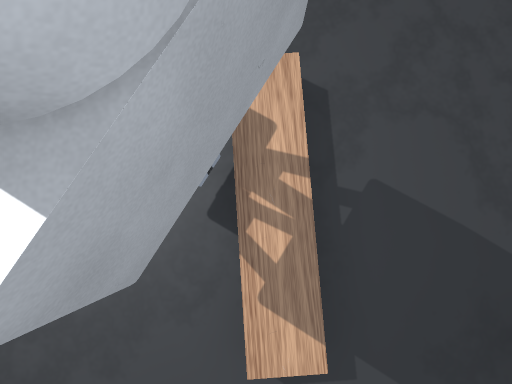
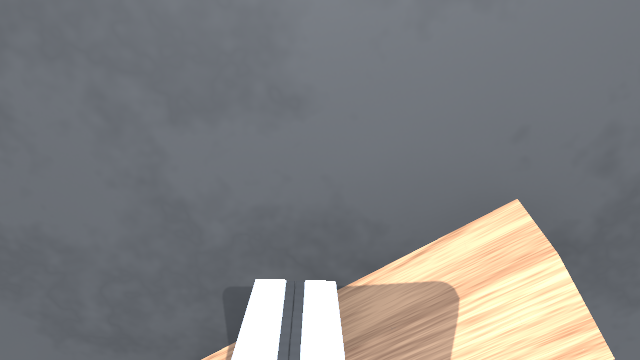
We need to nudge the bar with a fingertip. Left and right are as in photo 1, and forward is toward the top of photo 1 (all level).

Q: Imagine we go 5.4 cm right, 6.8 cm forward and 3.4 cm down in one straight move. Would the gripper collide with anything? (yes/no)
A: yes
